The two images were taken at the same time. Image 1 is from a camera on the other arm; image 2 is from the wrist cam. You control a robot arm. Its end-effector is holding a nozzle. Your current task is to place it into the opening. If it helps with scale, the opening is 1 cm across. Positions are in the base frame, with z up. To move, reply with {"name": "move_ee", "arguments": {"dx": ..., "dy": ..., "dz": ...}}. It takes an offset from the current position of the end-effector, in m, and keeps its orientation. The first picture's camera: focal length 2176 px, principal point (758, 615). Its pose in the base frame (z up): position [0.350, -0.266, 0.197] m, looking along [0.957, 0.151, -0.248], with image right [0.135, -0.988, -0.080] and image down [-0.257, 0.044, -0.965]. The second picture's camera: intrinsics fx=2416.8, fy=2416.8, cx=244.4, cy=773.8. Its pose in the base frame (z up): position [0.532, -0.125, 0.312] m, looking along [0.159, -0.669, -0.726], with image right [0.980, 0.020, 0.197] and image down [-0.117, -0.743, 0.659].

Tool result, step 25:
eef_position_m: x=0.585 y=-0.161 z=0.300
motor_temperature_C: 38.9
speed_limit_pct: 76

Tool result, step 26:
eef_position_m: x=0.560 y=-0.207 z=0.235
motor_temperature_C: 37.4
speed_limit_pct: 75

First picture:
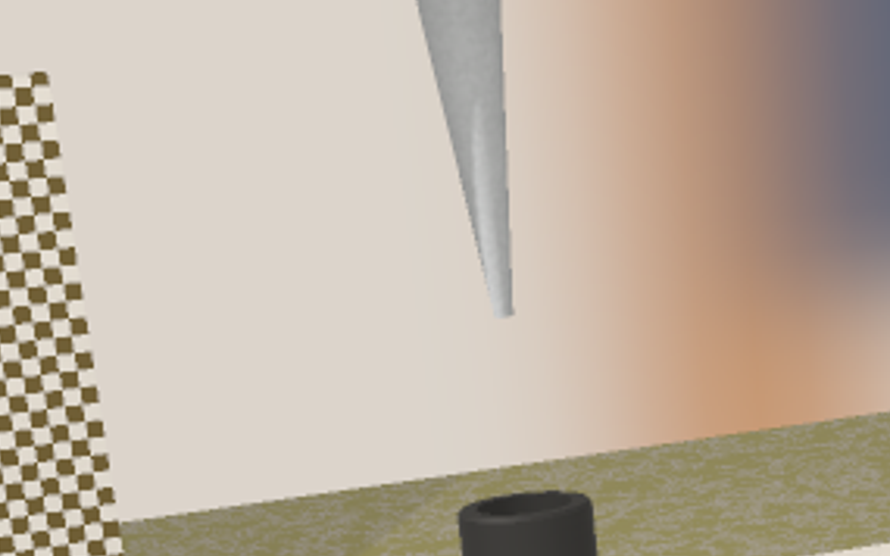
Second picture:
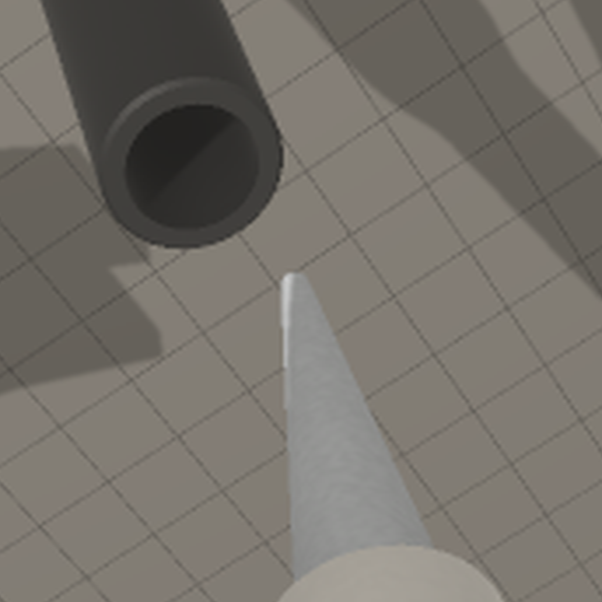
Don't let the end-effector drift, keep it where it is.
{"name": "move_ee", "arguments": {"dx": 0.000, "dy": 0.000, "dz": 0.000}}

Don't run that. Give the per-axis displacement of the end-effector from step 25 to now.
x=-0.025 y=-0.046 z=-0.065

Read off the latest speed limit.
75%
